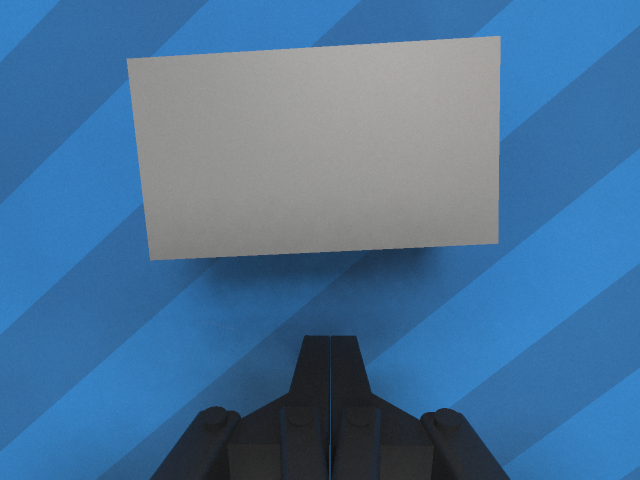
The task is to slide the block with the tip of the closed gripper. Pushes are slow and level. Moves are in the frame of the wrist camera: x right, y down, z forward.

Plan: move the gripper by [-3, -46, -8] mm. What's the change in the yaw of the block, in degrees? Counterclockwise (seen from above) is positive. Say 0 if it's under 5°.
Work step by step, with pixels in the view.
The push goes from [330, 375] to [319, 185].
In the view, it goes mostly up.
The center of mass is at [319, 154].
The push's line passes through the center of mass.
Pushing up, through the center of mass, slides it with almost no turn.
Answer: 0

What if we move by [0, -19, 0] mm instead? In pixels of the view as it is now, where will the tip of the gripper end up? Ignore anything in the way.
[330, 299]

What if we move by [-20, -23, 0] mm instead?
[247, 281]
